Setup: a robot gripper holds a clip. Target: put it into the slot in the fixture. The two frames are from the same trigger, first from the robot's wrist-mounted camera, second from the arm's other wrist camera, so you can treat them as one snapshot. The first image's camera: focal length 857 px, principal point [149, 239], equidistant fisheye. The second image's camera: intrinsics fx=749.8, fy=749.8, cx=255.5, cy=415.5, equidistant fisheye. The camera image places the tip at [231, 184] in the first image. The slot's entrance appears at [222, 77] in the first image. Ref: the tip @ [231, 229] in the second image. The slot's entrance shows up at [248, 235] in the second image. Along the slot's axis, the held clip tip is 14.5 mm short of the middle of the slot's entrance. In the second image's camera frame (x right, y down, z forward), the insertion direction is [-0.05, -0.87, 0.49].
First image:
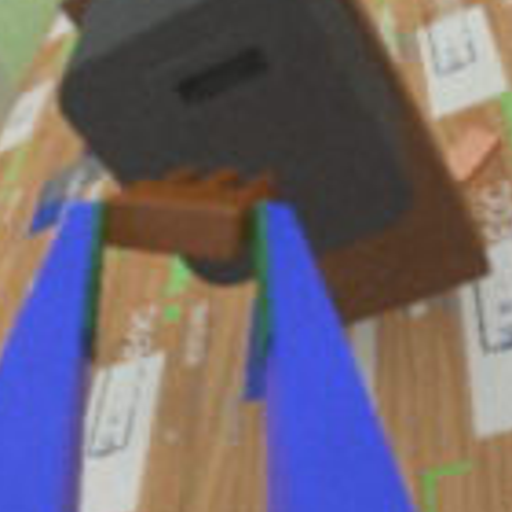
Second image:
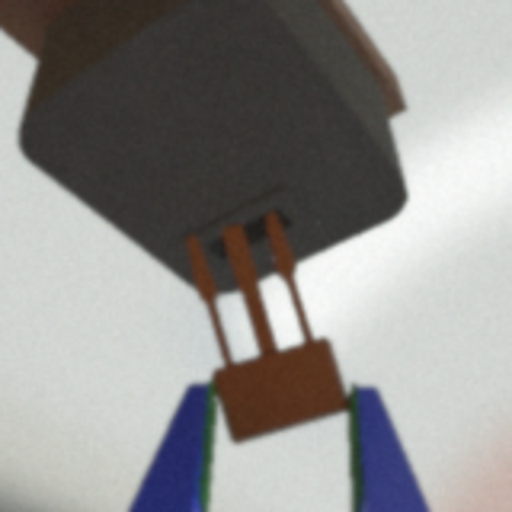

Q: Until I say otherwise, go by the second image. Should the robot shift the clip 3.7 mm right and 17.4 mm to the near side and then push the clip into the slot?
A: Not yet. That move goes the wrong way. Swing the clip's tail end 13.5° left and 27.3° to the near side, pivoting on its tip. Turn it 28.2° counterclockwise, as seen from its tail end. Shift the clip 3.7 mm right and 17.4 mm to the far side. Then slide it straight in.
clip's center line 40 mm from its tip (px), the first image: [172, 225]
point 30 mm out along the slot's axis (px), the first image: [213, 161]
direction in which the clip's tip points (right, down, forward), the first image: [0.34, -0.23, 0.91]
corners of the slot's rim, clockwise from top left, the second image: [203, 245], [278, 207], [294, 224], [221, 260]
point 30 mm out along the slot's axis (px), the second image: [255, 338]
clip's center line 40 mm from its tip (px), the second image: [288, 416]
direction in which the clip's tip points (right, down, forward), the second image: [-0.29, -0.96, 0.03]
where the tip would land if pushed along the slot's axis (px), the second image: [229, 181]
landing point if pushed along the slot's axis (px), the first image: [234, 144]
